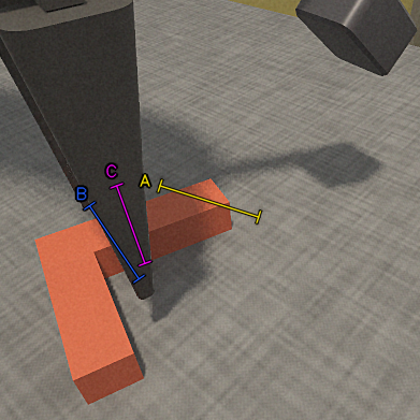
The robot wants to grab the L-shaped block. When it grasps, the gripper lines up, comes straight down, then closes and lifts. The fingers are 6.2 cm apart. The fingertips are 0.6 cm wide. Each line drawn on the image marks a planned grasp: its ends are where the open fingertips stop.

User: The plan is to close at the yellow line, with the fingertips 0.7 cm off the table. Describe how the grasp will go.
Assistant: It slips out as the fingers close.
